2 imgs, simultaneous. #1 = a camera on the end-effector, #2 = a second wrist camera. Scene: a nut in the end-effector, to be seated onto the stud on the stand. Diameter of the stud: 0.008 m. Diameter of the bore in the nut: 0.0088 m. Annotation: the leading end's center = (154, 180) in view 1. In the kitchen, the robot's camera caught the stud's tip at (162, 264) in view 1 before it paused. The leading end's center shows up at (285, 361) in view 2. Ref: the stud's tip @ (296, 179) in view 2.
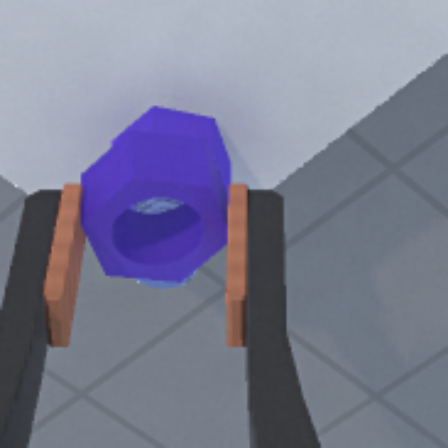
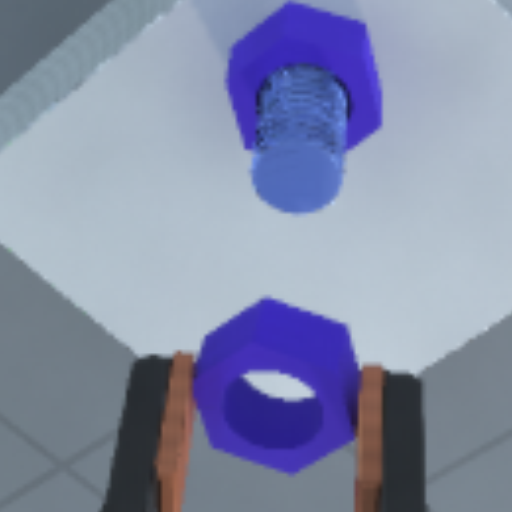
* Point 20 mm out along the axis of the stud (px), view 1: (149, 420)
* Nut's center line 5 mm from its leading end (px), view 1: (156, 218)
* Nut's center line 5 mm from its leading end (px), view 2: (275, 397)
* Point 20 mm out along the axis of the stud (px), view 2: (282, 335)
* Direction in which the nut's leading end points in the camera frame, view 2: [0.11, -0.43, 0.90]
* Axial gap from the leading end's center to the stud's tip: 5 mm
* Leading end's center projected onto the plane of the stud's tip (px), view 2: (288, 324)
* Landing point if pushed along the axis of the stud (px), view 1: (157, 147)
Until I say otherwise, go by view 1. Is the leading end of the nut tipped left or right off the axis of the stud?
Left
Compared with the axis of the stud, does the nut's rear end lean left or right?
Right
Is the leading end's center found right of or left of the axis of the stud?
Left
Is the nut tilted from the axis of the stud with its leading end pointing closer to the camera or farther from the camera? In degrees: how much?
Closer, 2°
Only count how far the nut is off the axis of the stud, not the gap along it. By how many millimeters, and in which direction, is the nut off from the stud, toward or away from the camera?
16 mm toward the camera
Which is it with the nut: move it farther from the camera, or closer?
Move it farther from the camera, 16 mm.
